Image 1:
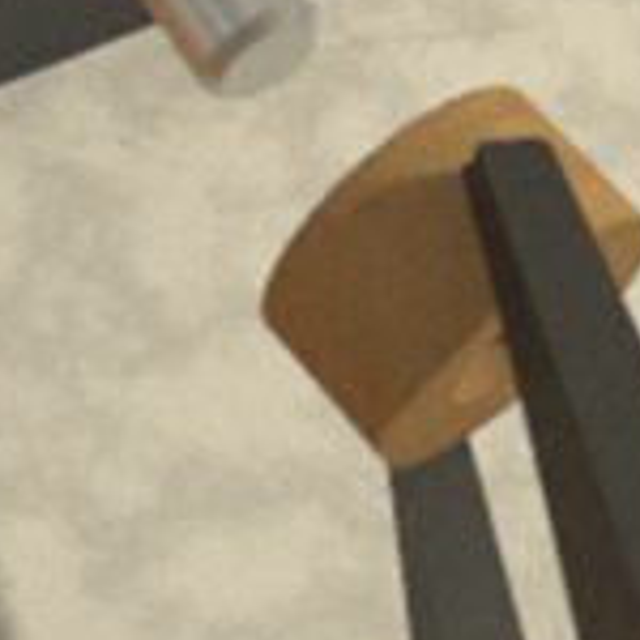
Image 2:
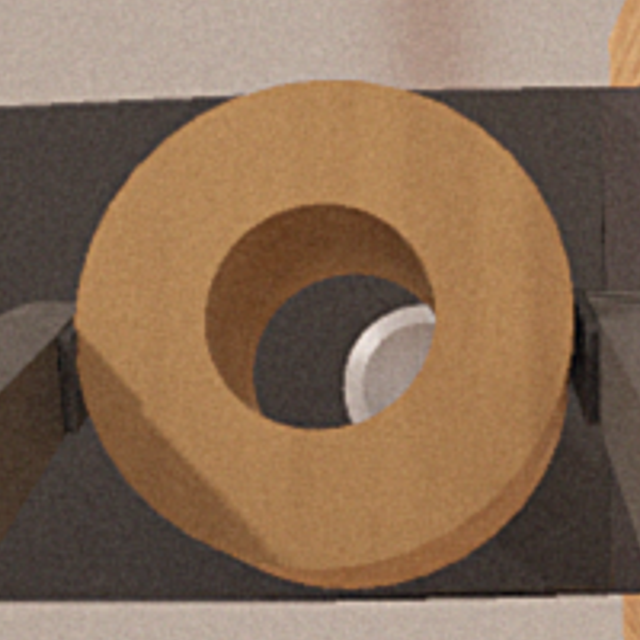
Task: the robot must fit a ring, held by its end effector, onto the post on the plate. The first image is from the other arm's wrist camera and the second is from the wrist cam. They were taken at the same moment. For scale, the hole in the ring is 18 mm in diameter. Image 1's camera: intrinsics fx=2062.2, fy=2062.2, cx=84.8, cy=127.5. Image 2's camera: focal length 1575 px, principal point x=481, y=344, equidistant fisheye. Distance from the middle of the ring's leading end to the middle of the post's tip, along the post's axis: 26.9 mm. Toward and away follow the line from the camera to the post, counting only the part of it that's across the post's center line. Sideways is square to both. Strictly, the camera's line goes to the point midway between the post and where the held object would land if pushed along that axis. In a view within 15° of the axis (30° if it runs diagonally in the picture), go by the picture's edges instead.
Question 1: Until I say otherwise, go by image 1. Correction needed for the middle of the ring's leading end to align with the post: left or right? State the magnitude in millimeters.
left, 2.2 mm
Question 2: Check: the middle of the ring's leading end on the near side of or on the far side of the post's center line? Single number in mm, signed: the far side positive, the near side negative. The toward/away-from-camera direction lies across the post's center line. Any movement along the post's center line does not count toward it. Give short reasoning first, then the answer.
Leading end at x=394, y=211, post at x=269, y=62
Gap along the axis ≈ 26.9 mm
Pushed straight on, it lands at x=273, y=35
Its miss has a component of 20.0 px to the near side
Scale that way ≈ 3.64 px/mm
Offset = 20.0 / 3.64 = 5.5 mm
Answer: -5.5
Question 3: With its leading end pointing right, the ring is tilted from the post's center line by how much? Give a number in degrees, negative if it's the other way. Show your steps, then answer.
Leading end at x=394, y=211
10 mm back along its center line: x=453, y=274
If it were straight, that would be at x=443, y=281
The difference has a component of 12.5 px right
At about 9.07 px/mm, that's 12.5 / 9.07 = 1.4 mm
Its back end leans asin(1.4 / 10) = 8° that way, so its leading end points left
Answer: -8
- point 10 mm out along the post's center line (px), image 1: x=312, y=125
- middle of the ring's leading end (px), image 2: x=351, y=370
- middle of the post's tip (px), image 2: x=425, y=384
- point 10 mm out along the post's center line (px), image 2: x=422, y=378
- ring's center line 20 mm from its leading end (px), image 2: x=320, y=317
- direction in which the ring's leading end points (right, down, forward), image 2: [0.04, 0.22, 0.97]
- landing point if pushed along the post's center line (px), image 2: x=370, y=390
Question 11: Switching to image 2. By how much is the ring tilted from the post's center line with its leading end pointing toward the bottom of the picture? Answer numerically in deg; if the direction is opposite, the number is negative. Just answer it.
7
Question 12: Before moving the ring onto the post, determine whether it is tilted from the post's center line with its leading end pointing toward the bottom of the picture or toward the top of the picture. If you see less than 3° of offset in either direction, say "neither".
down
